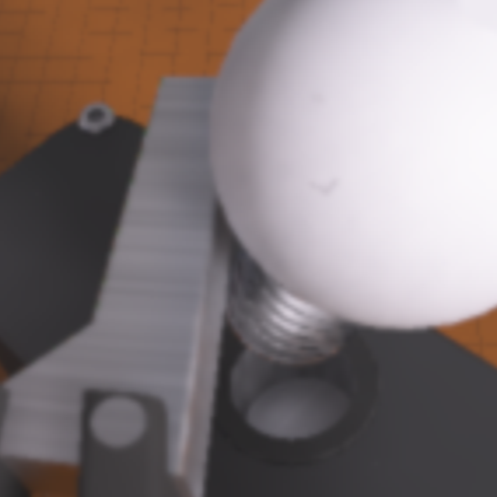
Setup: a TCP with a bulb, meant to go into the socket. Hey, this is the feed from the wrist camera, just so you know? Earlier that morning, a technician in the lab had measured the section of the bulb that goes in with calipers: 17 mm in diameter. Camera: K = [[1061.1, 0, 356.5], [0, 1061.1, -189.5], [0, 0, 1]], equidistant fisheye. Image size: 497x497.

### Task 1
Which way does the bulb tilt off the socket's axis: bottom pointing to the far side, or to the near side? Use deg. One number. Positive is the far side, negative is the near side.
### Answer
+6

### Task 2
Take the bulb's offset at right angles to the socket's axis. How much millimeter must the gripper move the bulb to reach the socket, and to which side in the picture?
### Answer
1 mm to the left

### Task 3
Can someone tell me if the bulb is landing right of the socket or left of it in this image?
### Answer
It's landing right of it.

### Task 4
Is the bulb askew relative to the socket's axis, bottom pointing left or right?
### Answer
left

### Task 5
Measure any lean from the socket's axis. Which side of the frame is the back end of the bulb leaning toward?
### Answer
Right

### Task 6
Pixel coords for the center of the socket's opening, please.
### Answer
[292, 383]

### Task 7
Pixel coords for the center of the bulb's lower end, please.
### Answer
[287, 307]

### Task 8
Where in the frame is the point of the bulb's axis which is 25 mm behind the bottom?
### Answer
[356, 207]

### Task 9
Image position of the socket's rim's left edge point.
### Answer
[231, 393]

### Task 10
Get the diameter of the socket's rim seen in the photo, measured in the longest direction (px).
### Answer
124 px

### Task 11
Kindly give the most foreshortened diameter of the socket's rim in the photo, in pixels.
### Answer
107 px

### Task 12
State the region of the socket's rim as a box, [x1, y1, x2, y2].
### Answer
[231, 330, 355, 438]

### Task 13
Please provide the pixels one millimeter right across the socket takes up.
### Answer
7.1

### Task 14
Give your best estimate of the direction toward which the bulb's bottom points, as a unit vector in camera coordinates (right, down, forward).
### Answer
[-0.34, 0.76, 0.55]

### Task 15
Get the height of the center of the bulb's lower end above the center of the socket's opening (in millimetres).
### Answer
24 mm

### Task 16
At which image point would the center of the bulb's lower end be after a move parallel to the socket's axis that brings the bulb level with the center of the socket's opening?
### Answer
[302, 385]

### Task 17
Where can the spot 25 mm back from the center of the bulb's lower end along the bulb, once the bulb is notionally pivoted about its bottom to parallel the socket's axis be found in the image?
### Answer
[267, 196]

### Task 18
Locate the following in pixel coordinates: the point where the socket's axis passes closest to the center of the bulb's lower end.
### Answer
[276, 304]

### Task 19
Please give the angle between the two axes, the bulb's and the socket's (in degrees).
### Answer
22°
